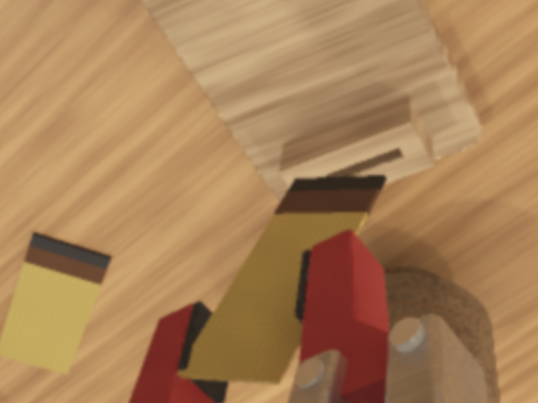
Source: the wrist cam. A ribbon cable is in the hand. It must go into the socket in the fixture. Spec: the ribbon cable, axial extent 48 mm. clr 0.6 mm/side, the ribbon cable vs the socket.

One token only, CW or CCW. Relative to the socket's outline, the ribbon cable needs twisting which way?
CCW
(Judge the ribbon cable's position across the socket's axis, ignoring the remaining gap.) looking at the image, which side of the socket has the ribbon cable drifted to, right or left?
left
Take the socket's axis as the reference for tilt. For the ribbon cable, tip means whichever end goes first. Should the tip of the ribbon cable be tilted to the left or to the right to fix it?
The tip should be tilted to the left.
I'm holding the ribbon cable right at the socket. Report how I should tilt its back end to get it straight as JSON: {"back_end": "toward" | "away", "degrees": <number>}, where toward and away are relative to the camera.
{"back_end": "toward", "degrees": 7}
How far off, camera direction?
13.9 mm too close to the camera.
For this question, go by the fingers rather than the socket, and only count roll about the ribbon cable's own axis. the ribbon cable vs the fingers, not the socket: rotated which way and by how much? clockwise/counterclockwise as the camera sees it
clockwise, 13°
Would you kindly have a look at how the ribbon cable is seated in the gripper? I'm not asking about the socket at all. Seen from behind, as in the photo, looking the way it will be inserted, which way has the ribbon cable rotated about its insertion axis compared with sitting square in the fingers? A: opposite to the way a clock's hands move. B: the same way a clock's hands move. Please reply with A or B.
B
